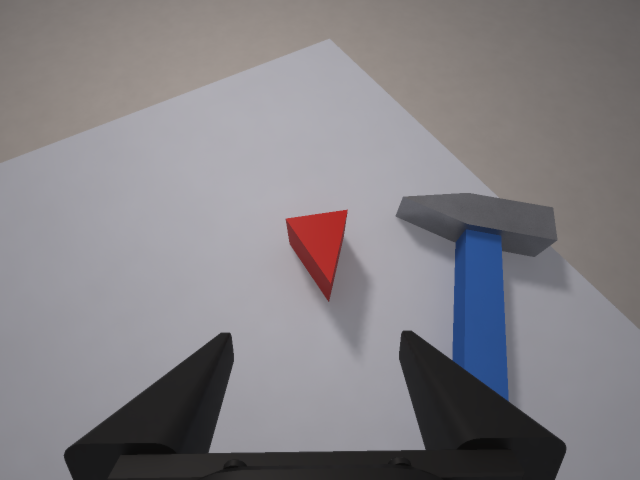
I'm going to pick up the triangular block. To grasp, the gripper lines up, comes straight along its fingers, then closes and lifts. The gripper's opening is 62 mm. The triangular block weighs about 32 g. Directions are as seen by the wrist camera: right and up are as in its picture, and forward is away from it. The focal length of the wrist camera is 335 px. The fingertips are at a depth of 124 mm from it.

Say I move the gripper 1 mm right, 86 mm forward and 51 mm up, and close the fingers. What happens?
It slips out of the fingers as they lift.
